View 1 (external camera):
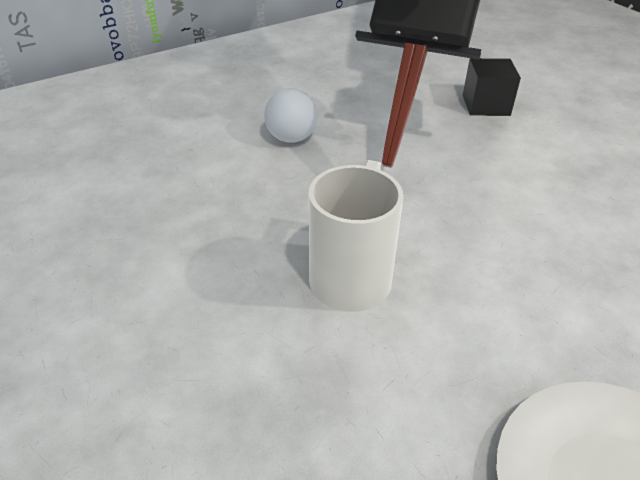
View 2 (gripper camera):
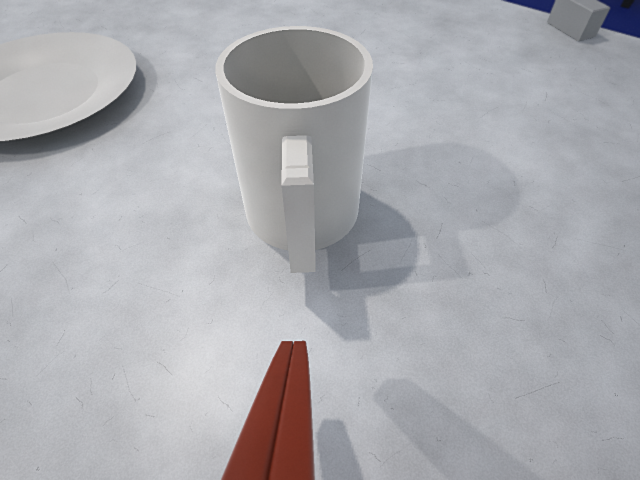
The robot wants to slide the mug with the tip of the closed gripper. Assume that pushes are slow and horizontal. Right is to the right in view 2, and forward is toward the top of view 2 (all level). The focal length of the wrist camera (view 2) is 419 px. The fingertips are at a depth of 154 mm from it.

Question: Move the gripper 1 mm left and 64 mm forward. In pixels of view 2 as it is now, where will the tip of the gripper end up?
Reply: [296, 222]

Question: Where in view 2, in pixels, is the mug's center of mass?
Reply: [299, 162]

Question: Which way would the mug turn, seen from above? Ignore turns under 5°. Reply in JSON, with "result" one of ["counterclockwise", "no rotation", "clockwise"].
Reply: {"result": "no rotation"}
